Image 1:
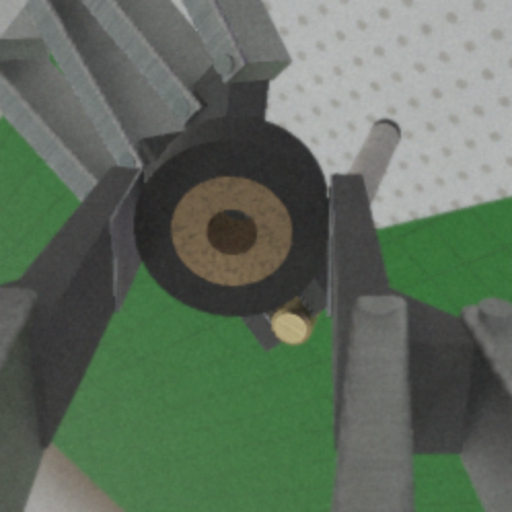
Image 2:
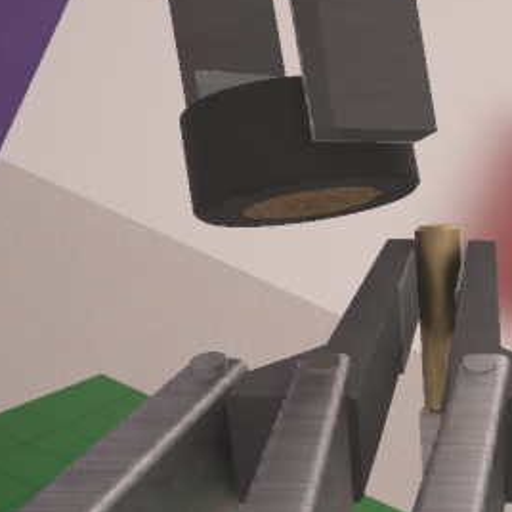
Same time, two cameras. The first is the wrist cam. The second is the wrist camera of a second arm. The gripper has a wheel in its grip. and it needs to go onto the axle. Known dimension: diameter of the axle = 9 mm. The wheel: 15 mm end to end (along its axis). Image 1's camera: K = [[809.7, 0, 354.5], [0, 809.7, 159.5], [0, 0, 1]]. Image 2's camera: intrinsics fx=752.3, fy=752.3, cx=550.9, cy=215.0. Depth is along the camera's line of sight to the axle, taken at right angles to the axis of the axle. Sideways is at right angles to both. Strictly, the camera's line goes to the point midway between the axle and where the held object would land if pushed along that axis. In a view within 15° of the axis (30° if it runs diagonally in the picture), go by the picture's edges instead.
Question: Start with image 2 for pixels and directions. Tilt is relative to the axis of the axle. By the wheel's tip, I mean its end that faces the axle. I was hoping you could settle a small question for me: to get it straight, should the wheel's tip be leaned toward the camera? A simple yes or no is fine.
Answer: No
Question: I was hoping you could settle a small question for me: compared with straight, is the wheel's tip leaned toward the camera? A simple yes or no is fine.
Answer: Yes
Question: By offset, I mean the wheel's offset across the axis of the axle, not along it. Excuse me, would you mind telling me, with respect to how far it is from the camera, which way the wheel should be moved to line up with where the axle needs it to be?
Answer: Farther from the camera
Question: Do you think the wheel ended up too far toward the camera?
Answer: Yes
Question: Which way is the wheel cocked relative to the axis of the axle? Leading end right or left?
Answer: right
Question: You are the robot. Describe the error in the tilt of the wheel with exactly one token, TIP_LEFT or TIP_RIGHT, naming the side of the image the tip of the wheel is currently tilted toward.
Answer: TIP_RIGHT
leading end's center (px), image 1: (240, 198)
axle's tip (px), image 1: (290, 328)
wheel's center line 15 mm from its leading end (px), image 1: (232, 231)
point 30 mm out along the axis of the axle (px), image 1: (248, 414)
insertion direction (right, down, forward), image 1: [0.18, -0.33, 0.93]
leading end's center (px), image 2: (312, 204)
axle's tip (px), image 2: (436, 225)
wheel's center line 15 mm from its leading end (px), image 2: (298, 115)
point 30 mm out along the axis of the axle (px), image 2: (428, 74)
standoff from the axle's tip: 6 mm
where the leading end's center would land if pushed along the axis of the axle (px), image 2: (315, 238)
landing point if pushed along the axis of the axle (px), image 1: (248, 188)
